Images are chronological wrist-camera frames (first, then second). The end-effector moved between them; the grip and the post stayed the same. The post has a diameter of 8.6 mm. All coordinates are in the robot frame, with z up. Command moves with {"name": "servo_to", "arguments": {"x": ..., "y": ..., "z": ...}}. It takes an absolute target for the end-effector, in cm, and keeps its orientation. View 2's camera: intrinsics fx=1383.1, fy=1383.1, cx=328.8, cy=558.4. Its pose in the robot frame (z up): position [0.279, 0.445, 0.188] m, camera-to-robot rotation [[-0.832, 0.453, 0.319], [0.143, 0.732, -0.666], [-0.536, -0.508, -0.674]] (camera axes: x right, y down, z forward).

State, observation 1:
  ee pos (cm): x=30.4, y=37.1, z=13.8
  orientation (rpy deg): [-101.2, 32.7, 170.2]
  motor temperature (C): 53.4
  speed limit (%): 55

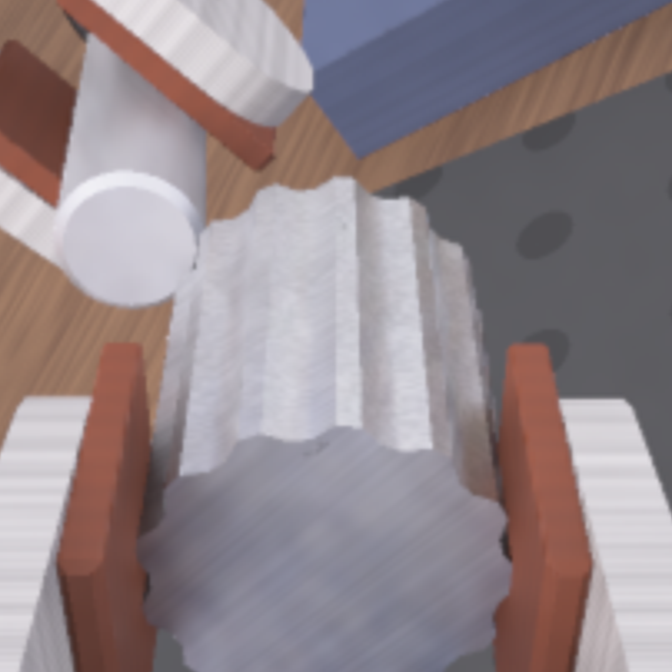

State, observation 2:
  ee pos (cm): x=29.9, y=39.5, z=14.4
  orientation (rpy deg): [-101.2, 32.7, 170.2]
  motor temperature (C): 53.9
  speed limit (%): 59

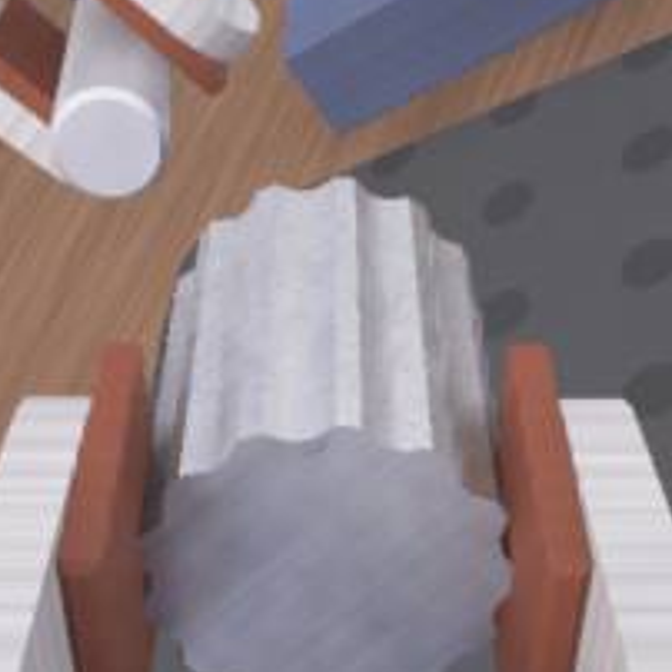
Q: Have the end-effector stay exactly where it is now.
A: {"name": "servo_to", "arguments": {"x": 29.9, "y": 39.5, "z": 14.4}}
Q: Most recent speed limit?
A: 59%
